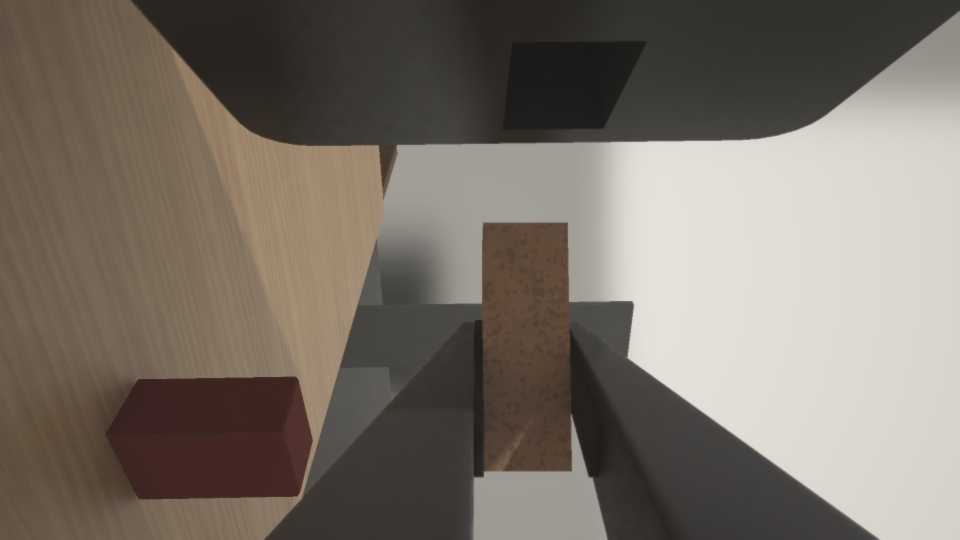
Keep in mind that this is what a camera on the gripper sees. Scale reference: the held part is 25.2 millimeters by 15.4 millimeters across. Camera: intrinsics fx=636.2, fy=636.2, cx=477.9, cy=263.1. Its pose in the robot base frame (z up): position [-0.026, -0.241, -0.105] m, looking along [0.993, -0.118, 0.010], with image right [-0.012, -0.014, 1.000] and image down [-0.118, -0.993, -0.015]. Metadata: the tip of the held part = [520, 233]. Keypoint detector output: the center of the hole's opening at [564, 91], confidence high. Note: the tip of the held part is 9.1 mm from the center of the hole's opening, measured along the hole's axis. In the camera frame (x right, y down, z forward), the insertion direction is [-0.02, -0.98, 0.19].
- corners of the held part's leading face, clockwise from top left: [482, 222], [567, 222], [551, 243], [482, 243]
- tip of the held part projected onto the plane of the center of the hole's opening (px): [519, 190]

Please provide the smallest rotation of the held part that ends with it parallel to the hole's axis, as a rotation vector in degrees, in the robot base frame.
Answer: [-1, 0, -4]

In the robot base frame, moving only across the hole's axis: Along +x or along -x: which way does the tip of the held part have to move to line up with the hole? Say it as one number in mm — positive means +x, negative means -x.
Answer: -41.5

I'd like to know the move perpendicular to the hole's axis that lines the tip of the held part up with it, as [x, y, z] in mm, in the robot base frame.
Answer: [-41.5, 13.5, 3.1]

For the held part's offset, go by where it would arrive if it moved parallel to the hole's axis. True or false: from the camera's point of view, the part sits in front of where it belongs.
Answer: False

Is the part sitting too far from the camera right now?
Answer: Yes

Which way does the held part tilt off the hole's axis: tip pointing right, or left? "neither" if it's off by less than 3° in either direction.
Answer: neither

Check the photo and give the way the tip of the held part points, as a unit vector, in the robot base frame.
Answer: [0.24, 0.97, 0.02]

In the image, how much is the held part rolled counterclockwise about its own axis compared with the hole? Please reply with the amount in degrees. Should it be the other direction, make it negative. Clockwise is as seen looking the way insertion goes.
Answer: 0

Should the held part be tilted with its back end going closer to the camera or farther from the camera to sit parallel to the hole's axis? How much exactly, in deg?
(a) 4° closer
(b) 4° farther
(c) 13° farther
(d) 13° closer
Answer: a

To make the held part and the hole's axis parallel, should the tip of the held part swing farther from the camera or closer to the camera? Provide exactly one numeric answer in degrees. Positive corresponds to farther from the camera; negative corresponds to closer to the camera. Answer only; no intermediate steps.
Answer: 4
